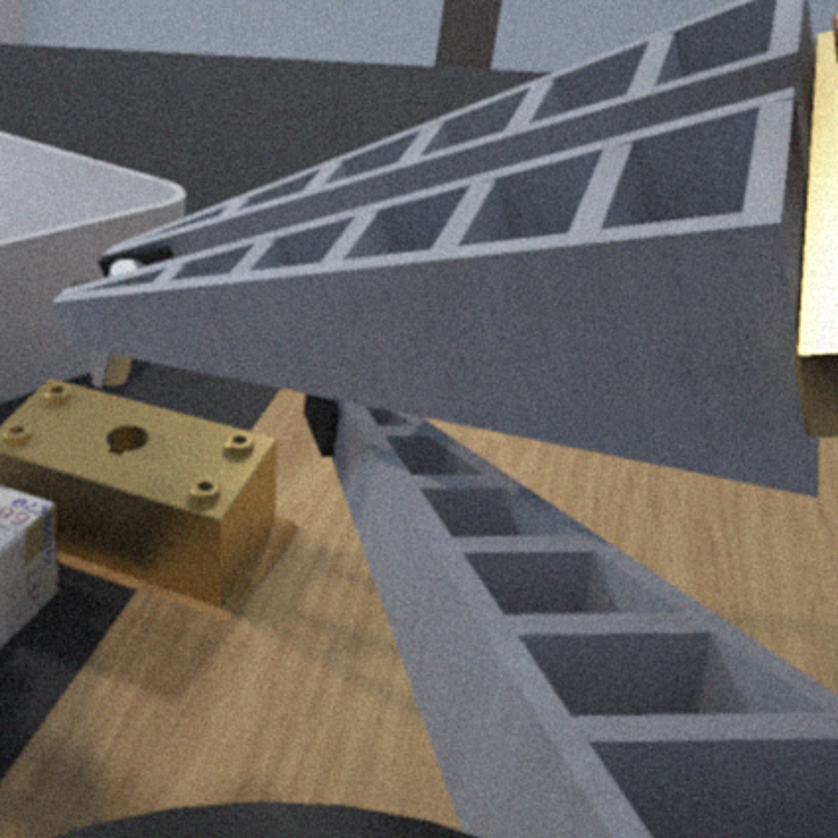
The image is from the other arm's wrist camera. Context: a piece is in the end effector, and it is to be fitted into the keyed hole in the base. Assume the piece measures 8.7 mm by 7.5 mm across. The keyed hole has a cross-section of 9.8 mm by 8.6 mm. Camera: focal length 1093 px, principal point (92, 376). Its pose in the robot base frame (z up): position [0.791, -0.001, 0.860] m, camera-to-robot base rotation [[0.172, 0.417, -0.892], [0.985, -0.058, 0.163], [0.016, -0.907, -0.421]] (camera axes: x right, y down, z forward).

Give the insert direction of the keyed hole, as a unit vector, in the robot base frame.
[-0.14, 0.12, -0.98]

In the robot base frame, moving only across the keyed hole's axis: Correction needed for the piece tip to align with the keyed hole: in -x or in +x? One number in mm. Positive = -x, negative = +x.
-2

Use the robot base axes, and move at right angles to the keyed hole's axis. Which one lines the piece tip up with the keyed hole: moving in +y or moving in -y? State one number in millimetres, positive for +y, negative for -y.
+2

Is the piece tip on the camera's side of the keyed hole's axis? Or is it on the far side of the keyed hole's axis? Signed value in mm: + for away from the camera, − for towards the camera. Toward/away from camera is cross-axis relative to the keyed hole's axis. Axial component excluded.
+2

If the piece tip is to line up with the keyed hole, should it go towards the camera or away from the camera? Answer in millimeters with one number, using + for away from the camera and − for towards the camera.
-2

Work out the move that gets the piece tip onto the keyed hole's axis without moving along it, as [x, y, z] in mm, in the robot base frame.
[2.1, 2.4, 0.0]

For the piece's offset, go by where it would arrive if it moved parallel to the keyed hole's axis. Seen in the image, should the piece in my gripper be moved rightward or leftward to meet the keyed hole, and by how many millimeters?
Rightward, 3 mm

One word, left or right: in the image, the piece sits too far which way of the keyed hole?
left

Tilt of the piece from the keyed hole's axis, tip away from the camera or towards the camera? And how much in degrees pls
10° away

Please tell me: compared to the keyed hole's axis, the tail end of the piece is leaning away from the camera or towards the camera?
Towards

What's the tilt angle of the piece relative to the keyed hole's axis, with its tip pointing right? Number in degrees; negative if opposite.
-13

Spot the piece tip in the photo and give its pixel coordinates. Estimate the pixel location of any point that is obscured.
(108, 372)

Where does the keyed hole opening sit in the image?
(127, 438)

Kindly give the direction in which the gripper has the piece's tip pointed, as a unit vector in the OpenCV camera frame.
[-0.16, 0.72, 0.68]

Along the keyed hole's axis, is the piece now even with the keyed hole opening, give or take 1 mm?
No

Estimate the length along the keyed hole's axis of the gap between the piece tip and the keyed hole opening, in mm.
15

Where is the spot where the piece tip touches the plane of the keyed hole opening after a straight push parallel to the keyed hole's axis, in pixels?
(113, 434)
